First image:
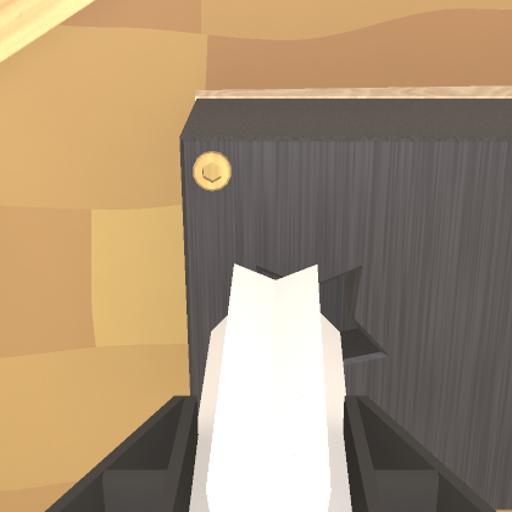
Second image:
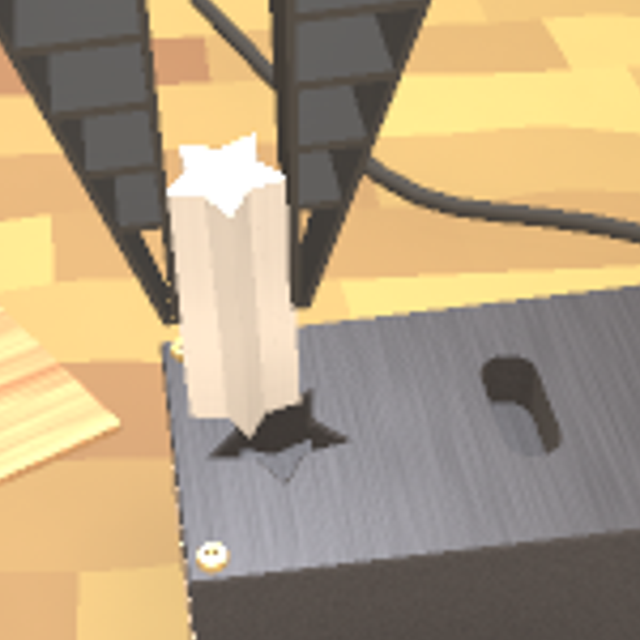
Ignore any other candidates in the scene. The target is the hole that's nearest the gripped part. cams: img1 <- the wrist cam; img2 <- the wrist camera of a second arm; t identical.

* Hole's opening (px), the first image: (307, 331)
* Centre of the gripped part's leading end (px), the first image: (275, 313)
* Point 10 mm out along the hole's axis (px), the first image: (310, 355)
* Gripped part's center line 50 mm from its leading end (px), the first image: (269, 507)
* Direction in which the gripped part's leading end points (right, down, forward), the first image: [0.02, -0.50, 0.87]
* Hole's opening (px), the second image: (276, 433)
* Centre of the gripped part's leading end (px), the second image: (243, 396)
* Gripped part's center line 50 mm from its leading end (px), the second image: (226, 208)
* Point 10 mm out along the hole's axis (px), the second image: (274, 397)
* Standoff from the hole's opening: 5.9 mm
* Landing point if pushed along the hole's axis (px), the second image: (245, 417)
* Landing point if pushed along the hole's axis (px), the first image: (275, 301)

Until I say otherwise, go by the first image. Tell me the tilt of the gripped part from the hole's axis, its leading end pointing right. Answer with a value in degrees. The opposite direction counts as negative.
1

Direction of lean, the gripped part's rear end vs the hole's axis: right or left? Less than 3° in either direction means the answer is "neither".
neither

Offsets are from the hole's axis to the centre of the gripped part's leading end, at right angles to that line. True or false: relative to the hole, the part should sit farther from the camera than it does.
True

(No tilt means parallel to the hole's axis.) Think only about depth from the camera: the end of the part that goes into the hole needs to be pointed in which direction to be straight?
Away from the camera

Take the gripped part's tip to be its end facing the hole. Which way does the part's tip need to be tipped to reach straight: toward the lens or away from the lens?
Away from the lens, by 6°.

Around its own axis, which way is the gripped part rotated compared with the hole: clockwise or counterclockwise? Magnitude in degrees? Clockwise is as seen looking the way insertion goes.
0°

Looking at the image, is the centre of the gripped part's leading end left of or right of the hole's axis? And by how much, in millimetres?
Left, 5.6 mm
